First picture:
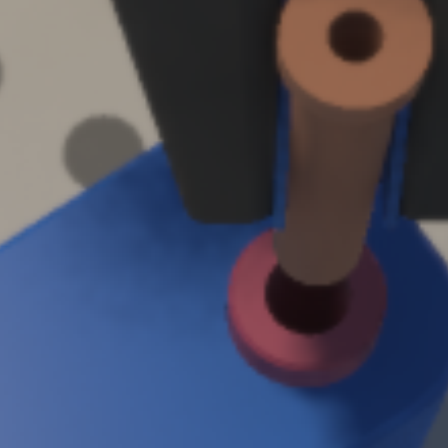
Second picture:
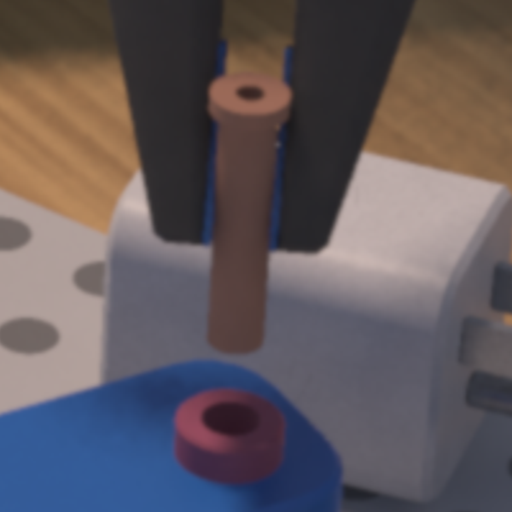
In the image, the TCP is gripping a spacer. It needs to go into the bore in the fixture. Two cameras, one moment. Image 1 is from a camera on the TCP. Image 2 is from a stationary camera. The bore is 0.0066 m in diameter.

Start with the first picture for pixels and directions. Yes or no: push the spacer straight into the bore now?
Yes. It's lined up and straight, so guide it straight in.

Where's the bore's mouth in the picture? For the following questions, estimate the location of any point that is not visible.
(308, 293)

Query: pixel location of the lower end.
(317, 243)

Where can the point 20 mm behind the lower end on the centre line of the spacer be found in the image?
(339, 121)

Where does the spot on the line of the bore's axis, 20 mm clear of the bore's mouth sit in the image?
(328, 191)

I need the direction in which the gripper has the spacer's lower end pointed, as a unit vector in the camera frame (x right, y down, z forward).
[0.00, 0.18, 0.98]

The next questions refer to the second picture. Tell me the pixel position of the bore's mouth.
(230, 418)

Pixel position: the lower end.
(235, 338)

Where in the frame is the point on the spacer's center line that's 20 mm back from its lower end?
(244, 182)

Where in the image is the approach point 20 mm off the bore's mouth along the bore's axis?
(240, 266)

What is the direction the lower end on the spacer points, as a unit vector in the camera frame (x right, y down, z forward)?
[-0.06, 0.79, 0.61]

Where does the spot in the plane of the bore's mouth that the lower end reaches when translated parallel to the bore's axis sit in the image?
(230, 418)

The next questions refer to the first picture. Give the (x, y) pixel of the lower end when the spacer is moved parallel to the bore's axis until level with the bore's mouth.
(307, 293)

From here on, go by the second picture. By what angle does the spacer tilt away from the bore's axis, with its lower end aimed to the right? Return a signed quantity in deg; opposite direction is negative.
+0.1
